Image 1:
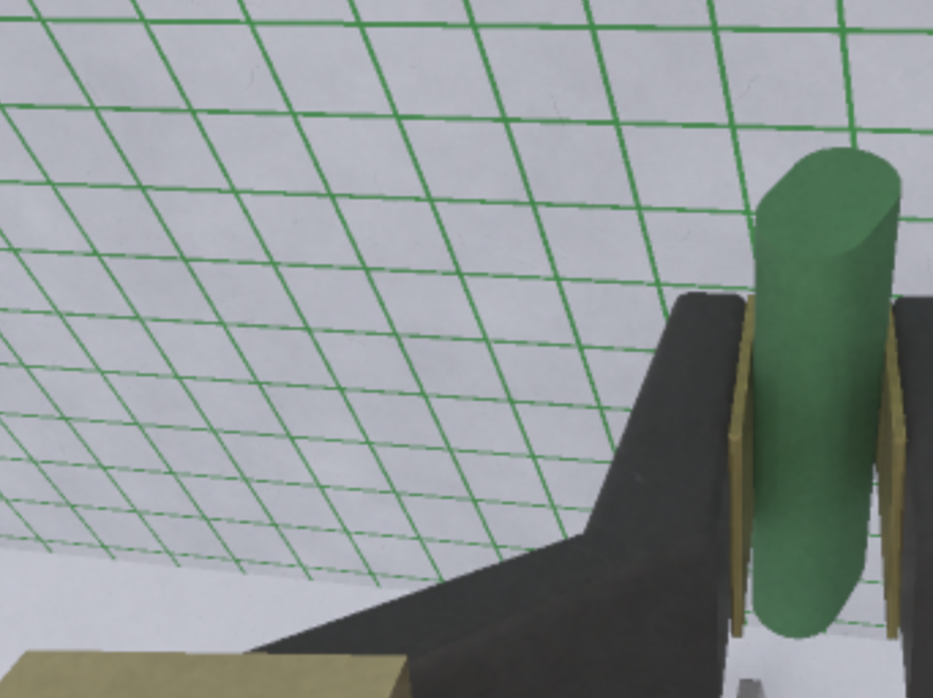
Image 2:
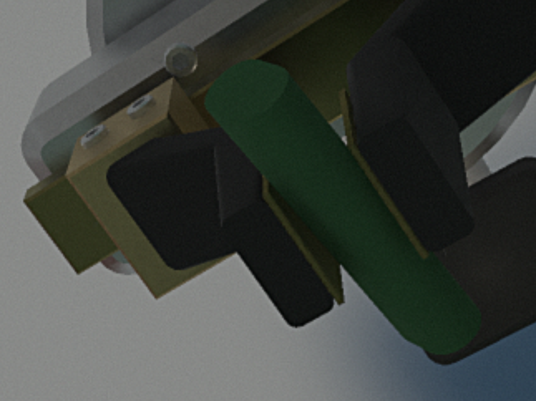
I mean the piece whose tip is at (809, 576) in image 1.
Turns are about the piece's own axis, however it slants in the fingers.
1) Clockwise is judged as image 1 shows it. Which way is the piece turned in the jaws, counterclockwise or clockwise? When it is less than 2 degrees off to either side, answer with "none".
clockwise
